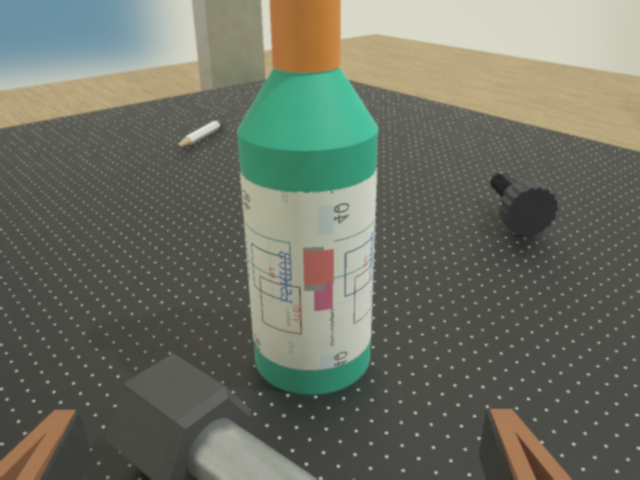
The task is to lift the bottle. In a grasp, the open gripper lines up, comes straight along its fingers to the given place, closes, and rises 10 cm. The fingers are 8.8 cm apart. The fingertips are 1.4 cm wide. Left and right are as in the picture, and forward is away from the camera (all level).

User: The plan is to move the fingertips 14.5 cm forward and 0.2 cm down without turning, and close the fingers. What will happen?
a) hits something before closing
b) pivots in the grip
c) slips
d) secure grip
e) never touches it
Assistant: d

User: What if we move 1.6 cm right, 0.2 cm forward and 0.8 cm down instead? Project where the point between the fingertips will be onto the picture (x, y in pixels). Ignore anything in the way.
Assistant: (356, 452)

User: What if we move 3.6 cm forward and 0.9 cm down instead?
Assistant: (289, 360)
